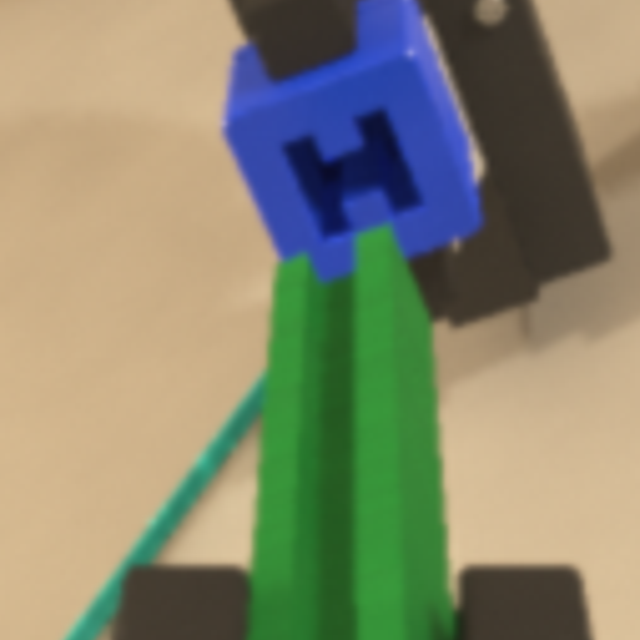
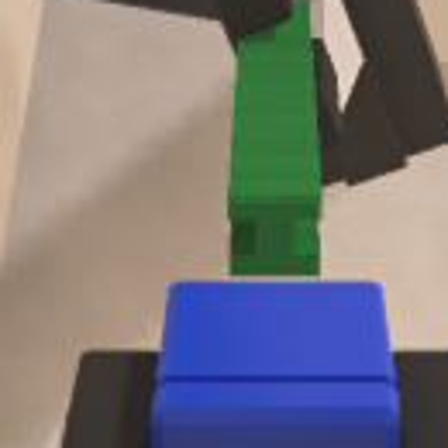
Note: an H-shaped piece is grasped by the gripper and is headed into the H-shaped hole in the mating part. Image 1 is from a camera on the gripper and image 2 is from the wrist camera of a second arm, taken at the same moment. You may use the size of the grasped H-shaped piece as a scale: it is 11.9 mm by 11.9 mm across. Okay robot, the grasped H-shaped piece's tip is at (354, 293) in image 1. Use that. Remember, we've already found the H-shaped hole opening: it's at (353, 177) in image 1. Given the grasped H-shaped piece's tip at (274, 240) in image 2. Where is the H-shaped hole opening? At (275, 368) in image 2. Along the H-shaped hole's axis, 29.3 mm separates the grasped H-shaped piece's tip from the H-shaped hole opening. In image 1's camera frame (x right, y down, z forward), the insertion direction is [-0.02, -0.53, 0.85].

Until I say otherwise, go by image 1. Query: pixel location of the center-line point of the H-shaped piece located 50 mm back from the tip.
(354, 577)

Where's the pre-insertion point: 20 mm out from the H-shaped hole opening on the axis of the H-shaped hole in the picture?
(353, 252)

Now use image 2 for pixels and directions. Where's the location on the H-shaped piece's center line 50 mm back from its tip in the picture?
(274, 89)

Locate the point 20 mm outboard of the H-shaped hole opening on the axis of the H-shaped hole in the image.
(275, 276)

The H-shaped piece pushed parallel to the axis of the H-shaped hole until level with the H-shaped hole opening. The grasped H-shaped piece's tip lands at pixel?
(274, 368)

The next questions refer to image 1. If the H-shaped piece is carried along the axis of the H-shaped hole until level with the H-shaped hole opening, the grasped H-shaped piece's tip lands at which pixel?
(353, 178)

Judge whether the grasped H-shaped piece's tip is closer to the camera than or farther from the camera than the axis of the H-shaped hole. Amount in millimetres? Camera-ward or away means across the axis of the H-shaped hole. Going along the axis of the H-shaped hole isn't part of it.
Farther, 0.1 mm

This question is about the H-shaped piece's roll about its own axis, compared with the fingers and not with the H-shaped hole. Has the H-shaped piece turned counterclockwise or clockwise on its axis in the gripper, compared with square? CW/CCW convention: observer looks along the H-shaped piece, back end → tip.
Counterclockwise

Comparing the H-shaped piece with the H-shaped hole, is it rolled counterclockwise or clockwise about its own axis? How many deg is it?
0°

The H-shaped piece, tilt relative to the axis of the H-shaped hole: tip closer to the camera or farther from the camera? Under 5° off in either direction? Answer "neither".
neither
